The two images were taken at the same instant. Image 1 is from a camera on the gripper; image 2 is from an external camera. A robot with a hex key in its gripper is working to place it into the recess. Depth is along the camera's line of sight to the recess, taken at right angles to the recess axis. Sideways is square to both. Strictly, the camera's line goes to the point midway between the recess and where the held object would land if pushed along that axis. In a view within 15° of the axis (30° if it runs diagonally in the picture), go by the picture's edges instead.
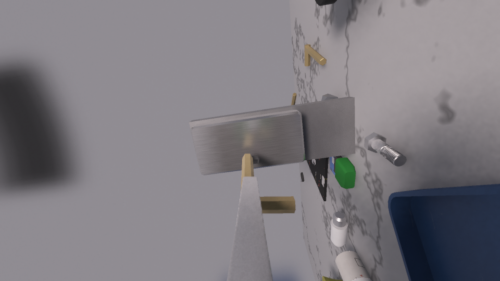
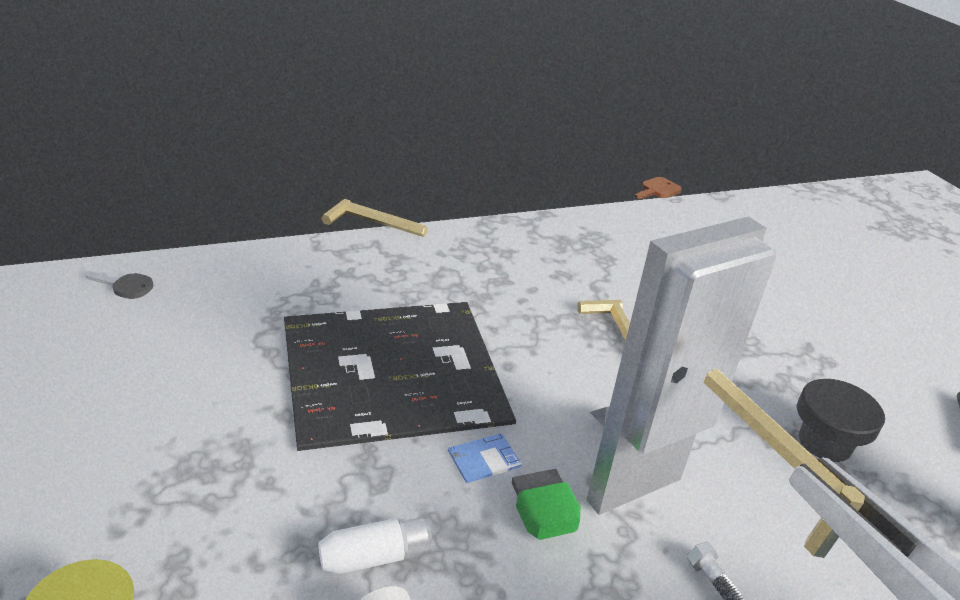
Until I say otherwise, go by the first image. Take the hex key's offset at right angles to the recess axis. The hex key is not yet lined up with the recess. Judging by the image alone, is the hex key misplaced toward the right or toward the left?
Toward the left

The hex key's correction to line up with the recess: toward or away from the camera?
Away

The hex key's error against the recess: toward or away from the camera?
Toward

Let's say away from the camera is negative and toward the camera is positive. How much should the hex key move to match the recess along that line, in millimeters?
-5.6 mm

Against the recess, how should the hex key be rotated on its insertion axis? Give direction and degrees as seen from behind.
Anticlockwise 9°

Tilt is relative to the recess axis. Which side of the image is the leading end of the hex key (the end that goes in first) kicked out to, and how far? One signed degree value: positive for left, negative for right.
2°

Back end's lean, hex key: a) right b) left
a

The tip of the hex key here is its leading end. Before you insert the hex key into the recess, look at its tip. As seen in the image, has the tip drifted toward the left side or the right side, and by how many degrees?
The left side, 2 degrees
